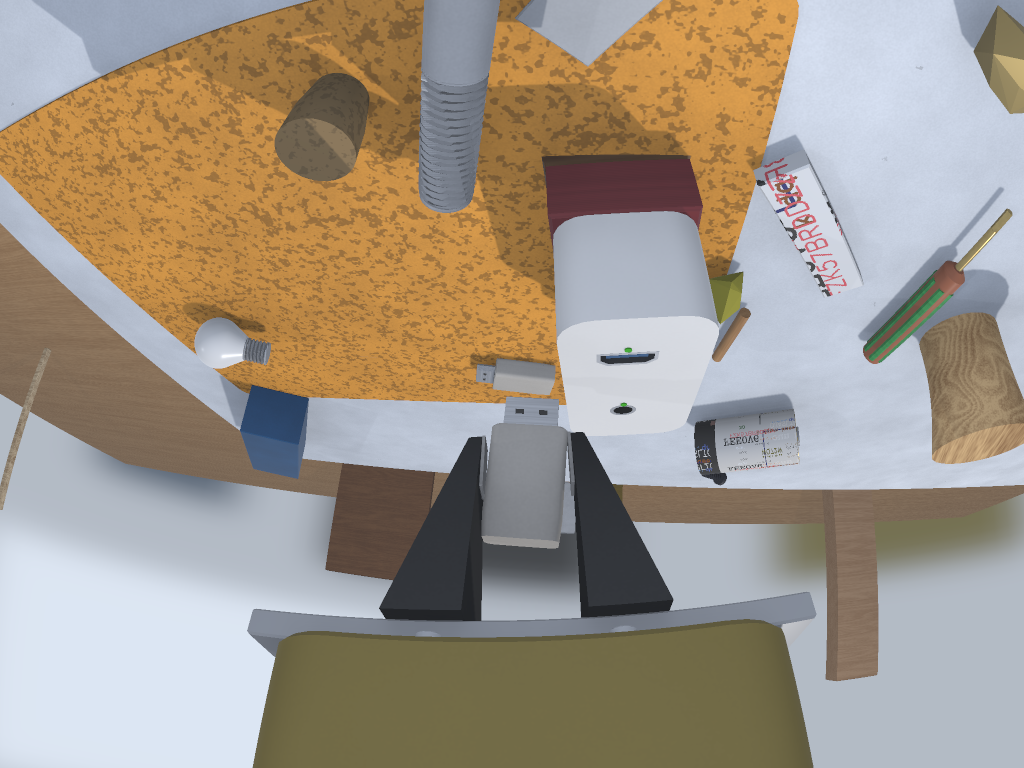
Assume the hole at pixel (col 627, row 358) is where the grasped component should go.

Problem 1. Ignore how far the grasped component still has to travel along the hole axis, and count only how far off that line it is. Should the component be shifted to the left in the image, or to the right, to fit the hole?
It should be shifted to the right.

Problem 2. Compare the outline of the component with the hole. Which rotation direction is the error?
Clockwise

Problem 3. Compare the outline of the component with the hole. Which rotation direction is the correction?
Counterclockwise

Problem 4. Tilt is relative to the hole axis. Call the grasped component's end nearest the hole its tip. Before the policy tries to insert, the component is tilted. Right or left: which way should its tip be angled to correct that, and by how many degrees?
Left, 4 degrees

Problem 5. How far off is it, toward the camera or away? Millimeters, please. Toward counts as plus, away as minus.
-6.6 mm

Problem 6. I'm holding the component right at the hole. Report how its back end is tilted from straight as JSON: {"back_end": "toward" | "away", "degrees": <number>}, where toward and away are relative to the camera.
{"back_end": "toward", "degrees": 4}

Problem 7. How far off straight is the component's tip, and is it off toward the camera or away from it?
4°, away from the camera

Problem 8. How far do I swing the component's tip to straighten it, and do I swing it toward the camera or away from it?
4°, toward the camera
